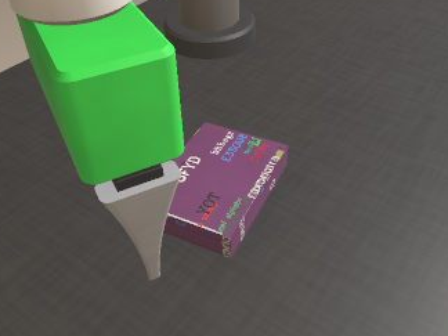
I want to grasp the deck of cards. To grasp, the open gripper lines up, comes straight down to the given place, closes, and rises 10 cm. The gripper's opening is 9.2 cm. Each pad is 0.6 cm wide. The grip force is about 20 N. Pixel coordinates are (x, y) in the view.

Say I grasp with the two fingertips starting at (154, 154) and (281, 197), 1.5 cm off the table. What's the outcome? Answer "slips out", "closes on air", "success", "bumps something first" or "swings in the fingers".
success
